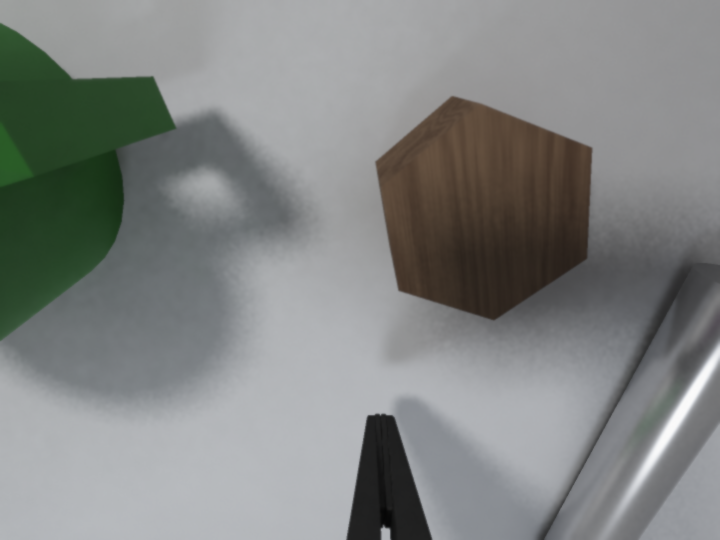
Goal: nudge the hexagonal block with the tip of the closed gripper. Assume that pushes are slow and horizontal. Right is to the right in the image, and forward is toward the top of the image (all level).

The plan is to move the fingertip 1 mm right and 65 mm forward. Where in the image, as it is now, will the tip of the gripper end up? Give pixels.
(387, 235)

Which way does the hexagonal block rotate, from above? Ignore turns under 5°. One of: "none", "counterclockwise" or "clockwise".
clockwise
